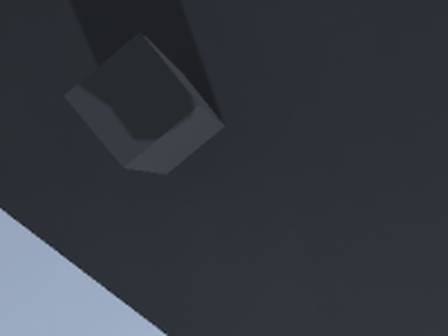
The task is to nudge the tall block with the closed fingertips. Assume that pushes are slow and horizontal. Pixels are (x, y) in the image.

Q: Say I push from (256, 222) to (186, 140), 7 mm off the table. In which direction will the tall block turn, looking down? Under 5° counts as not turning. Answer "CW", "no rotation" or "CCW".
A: no rotation
